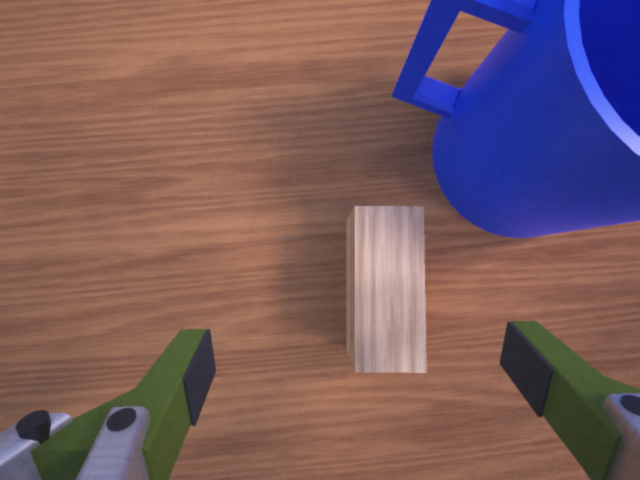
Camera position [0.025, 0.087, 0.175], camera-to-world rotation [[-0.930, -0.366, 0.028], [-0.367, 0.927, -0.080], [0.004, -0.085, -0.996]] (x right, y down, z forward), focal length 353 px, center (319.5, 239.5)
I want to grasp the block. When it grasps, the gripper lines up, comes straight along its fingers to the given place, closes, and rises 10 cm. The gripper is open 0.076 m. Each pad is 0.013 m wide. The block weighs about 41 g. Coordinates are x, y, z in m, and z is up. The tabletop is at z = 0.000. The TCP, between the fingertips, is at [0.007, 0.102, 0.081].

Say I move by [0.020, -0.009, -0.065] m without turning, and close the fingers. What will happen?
A finger hits the block on the way in.

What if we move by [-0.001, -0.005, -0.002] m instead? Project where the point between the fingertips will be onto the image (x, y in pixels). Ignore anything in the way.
[366, 329]

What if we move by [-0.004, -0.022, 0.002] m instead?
[404, 275]

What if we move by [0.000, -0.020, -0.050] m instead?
[362, 272]

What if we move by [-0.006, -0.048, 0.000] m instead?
[442, 185]
